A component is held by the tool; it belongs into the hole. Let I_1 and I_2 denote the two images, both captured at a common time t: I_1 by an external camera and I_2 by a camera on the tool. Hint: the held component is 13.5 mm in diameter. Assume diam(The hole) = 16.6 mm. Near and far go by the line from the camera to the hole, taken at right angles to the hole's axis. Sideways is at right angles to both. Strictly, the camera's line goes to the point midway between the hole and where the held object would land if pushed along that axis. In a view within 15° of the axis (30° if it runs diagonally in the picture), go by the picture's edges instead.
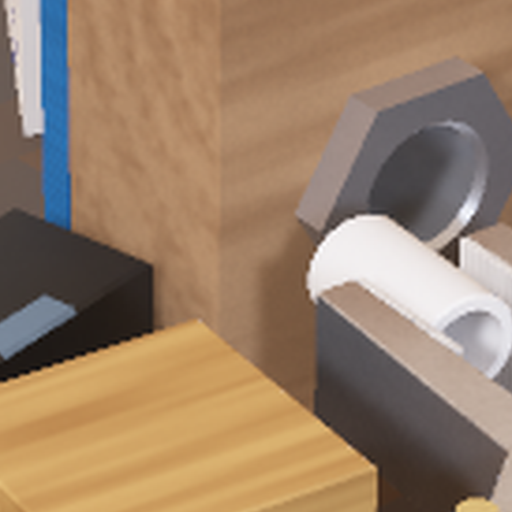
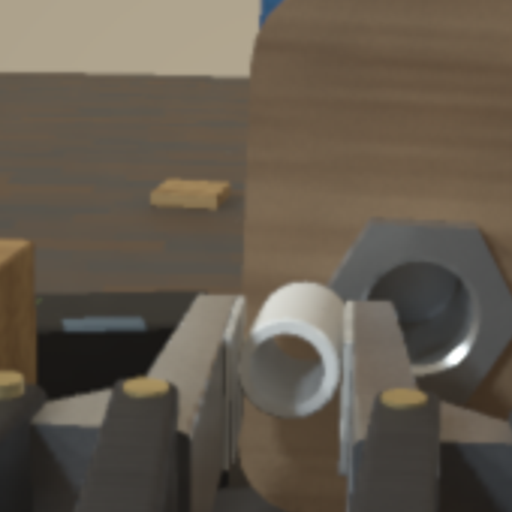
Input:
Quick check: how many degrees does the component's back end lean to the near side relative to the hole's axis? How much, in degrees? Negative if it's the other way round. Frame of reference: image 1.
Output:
5
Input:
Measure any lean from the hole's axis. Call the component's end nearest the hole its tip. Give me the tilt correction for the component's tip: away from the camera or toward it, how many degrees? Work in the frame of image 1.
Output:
Toward the camera, 5°
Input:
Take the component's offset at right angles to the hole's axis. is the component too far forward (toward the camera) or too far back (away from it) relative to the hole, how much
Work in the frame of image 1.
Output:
too far forward, 12.3 mm
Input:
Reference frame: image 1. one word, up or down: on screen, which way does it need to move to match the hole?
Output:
up
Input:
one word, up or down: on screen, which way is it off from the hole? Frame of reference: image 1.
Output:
down
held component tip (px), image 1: (357, 266)
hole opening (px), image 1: (427, 191)
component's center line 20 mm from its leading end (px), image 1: (453, 338)
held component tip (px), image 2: (305, 327)
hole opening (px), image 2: (419, 316)
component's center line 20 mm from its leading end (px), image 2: (289, 364)
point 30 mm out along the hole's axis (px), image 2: (435, 377)
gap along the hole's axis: 8.5 mm
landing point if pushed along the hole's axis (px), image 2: (306, 312)
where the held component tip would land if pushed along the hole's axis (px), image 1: (313, 236)
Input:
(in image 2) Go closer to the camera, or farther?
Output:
Farther.
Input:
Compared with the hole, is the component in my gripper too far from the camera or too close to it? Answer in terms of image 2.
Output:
It's too close to the camera.
